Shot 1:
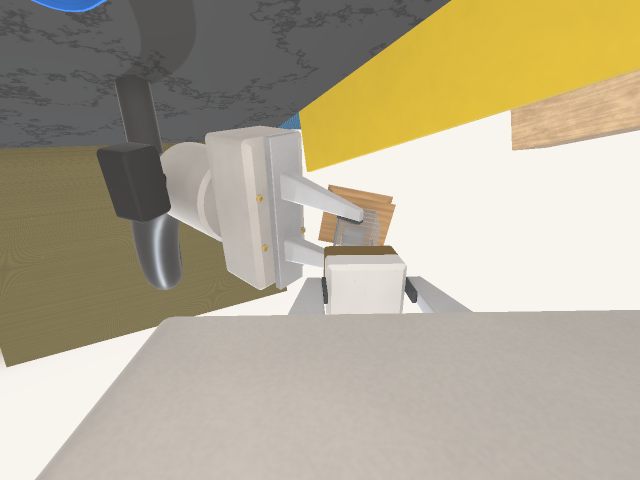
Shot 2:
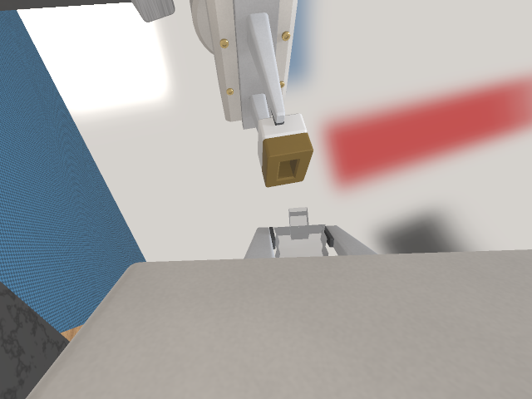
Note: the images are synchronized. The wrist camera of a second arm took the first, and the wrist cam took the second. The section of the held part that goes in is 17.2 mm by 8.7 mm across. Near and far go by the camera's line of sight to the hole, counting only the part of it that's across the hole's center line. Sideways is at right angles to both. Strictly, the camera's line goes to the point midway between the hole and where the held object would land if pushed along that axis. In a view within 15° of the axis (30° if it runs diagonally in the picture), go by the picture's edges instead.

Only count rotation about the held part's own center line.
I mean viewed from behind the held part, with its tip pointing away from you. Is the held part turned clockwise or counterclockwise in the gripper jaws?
Counterclockwise
